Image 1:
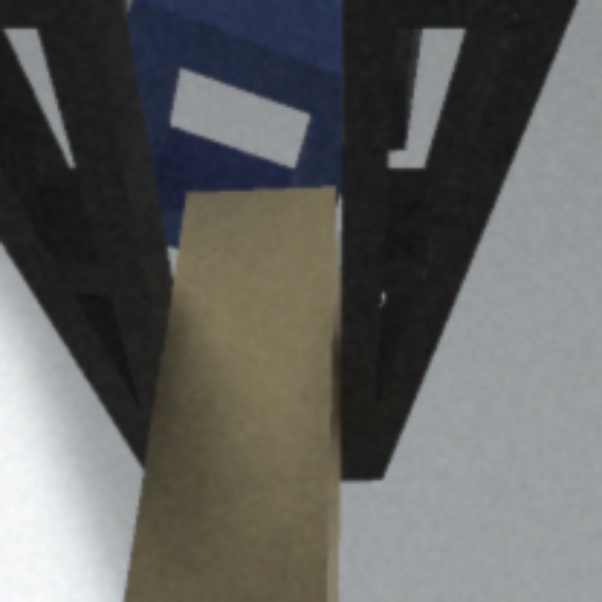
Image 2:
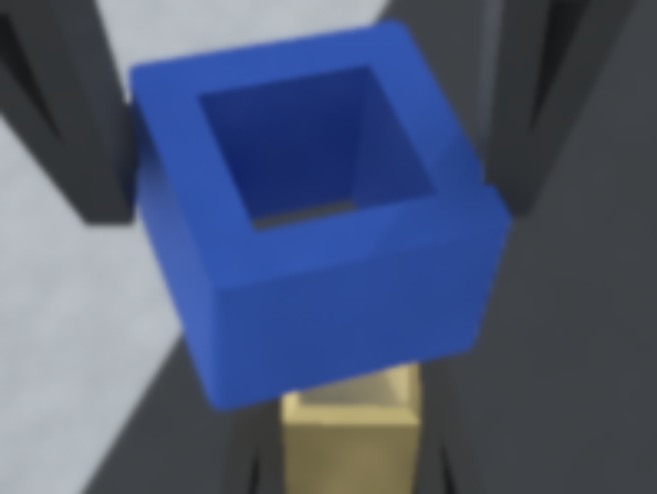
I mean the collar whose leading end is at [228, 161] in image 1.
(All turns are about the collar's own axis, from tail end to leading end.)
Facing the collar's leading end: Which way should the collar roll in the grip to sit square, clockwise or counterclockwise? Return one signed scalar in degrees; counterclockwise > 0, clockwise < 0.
20
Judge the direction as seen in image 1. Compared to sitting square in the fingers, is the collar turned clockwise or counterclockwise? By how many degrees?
20° clockwise
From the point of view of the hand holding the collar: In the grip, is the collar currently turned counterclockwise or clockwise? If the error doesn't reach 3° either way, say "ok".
Counterclockwise
